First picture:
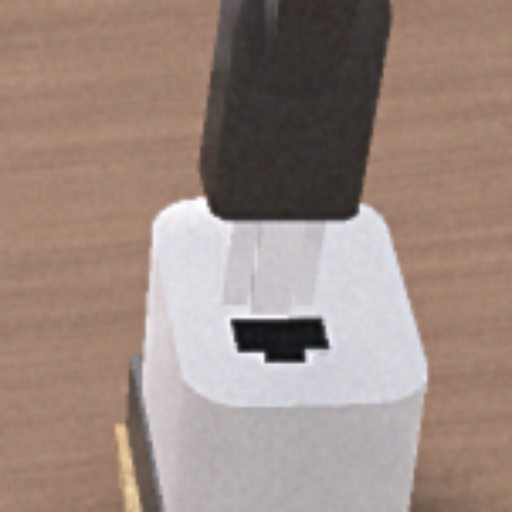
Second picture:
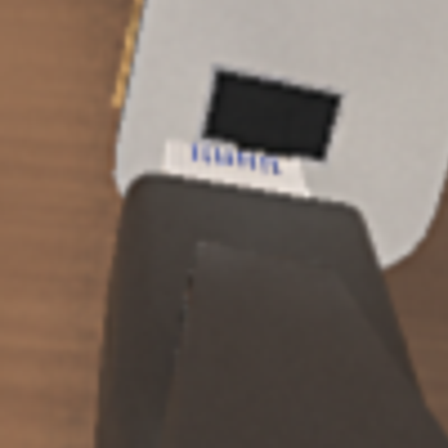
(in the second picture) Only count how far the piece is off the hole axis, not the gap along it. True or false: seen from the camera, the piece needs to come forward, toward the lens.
True
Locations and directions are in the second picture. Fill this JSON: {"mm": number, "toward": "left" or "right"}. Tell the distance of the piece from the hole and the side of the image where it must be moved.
{"mm": 4.4, "toward": "right"}
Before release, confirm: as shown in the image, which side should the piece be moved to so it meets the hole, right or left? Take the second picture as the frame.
Right
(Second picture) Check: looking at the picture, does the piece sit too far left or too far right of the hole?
Too far left
